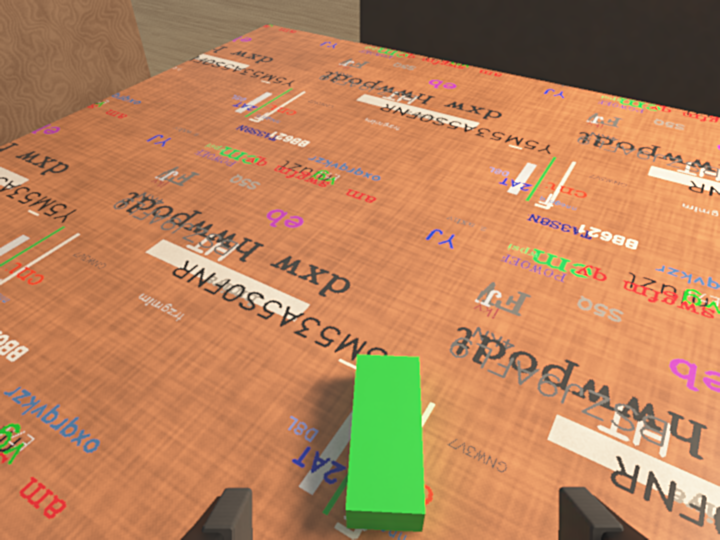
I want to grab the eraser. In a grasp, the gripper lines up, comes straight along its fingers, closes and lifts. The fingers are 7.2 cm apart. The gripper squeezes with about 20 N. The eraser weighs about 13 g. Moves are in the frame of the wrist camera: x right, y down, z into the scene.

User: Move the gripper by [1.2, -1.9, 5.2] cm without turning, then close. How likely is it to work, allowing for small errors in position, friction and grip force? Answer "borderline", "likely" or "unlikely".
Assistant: unlikely
